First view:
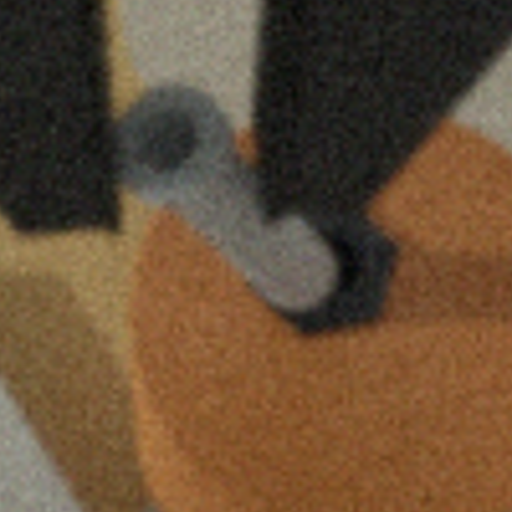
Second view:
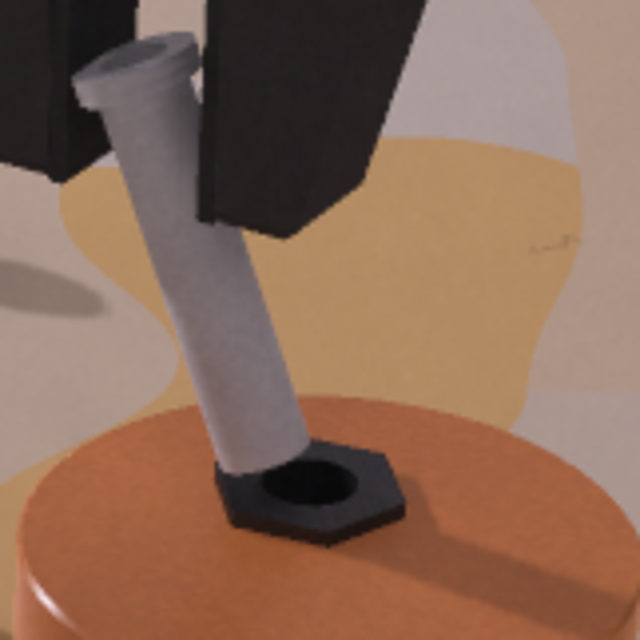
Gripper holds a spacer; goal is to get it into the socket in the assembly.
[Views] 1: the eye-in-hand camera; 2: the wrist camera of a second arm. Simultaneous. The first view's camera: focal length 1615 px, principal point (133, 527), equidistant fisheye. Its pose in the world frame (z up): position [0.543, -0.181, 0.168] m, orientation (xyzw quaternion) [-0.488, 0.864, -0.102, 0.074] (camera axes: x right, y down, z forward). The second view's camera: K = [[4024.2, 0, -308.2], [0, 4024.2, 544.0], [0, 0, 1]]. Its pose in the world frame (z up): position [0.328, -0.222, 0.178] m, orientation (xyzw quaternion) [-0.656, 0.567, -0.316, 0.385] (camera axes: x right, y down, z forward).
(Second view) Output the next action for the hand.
Tilt the spacer's top 20.4° to the right and 8.6° toward the viewer, pivoting on its bottom. Shift the spacer 0.0033 m to the right and 0.0005 m away from the viewer. Then slide it straight in.
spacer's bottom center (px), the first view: (298, 273)
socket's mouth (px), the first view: (323, 262)
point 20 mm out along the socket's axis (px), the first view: (344, 162)
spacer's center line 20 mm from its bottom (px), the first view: (220, 193)
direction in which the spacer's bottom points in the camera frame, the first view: [0.40, 0.17, 0.90]
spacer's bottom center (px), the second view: (265, 453)
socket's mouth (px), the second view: (309, 481)
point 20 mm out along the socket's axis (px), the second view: (325, 234)
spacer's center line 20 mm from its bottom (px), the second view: (181, 201)
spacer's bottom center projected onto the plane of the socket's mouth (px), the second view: (263, 482)
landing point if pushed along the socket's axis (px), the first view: (296, 284)
